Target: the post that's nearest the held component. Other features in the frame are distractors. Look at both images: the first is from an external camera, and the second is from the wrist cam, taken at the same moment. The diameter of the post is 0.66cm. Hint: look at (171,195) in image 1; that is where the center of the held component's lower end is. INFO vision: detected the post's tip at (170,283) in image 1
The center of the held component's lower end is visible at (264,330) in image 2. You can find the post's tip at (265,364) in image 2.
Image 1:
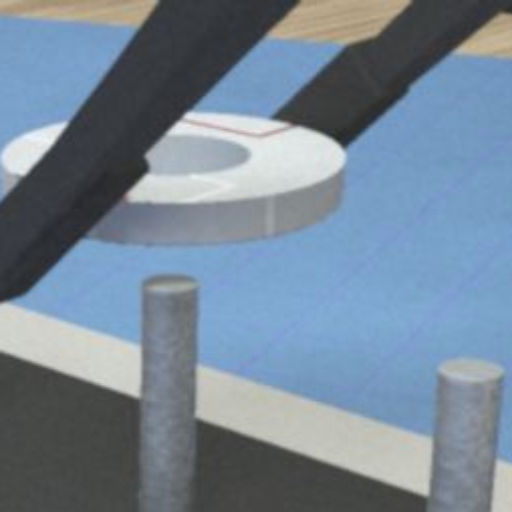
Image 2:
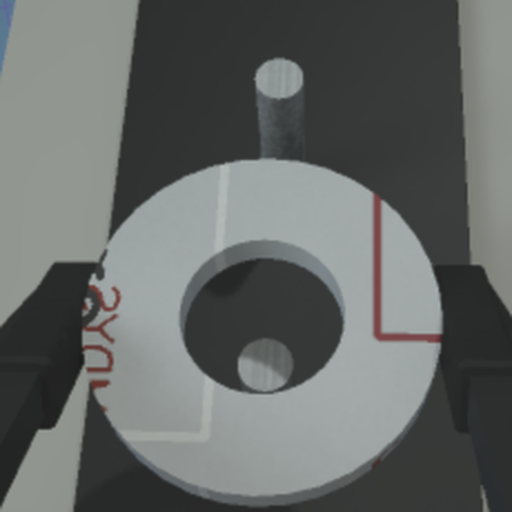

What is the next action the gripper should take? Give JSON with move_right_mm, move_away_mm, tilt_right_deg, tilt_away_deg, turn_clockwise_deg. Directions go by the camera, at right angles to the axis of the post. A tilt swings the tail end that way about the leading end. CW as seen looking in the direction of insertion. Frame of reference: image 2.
{"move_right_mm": -0.3, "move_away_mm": -0.2, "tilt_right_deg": 0, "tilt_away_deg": 0, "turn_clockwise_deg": 0}
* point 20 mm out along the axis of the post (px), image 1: (172,111)
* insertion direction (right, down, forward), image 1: [0.02, 0.90, 0.43]
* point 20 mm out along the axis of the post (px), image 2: (257,297)
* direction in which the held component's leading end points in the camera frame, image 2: [0.00, 0.49, 0.87]
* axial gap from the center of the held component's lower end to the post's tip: 10.3 mm
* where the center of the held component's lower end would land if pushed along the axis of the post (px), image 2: (267,362)
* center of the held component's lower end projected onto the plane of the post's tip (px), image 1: (170,282)
